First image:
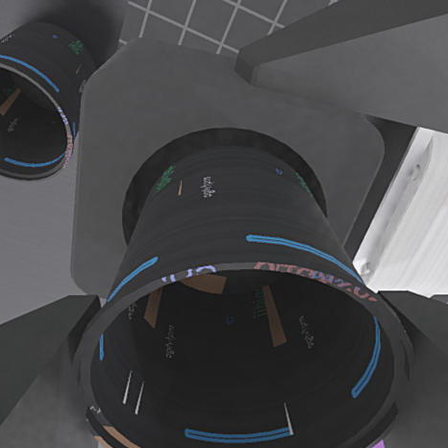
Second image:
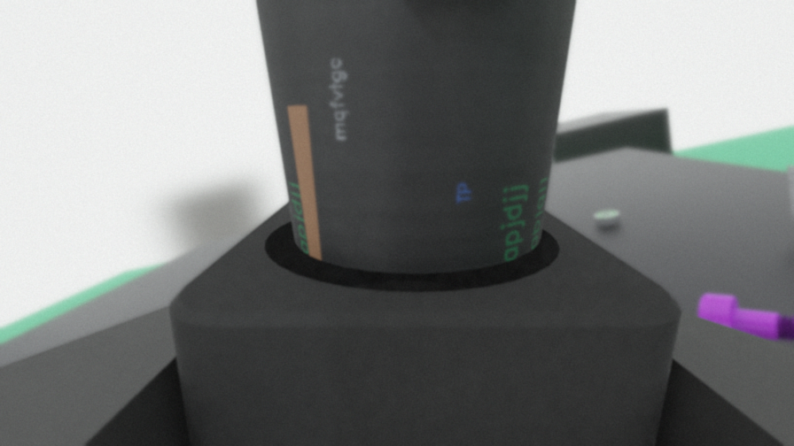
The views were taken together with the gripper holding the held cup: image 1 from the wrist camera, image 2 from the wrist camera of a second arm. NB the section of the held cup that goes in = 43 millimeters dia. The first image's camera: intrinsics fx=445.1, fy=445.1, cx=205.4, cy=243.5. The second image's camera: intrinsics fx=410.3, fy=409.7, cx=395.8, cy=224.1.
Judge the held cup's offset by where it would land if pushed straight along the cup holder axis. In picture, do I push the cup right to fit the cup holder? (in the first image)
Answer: No
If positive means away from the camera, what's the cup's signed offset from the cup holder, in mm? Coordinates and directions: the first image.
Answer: -0.6 mm
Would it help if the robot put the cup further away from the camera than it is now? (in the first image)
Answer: Yes
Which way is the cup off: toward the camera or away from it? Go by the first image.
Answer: Toward the camera, 0.6 mm.
